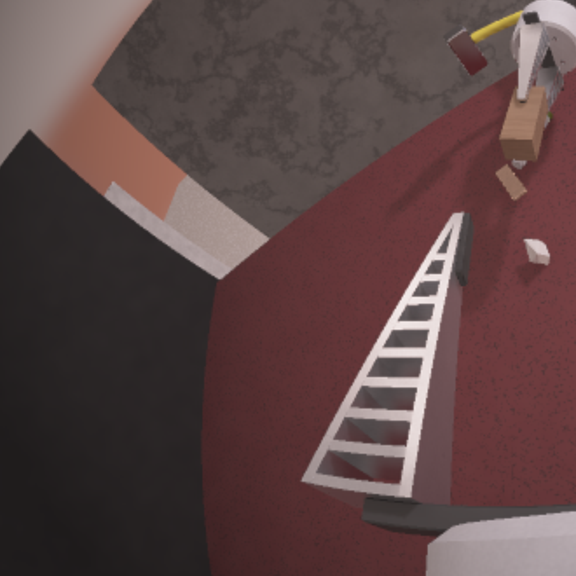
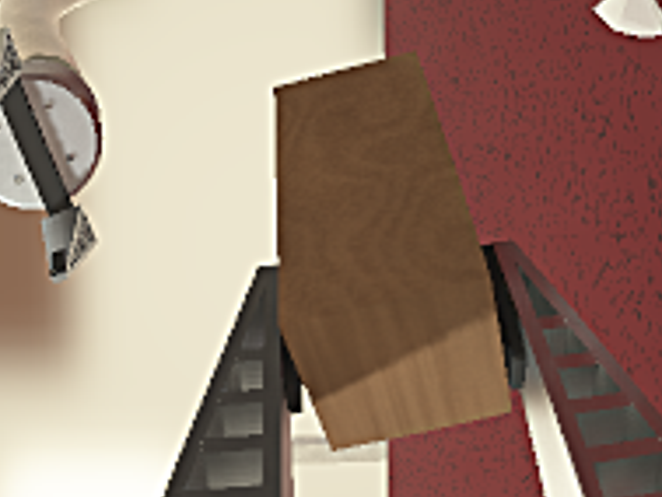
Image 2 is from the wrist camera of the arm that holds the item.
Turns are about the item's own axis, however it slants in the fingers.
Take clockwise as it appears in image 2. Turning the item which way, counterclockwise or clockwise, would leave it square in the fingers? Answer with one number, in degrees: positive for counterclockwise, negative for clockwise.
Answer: -10
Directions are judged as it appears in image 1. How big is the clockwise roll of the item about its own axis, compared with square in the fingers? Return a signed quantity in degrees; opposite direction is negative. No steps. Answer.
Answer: 10
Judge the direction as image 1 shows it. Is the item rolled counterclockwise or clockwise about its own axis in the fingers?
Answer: Clockwise
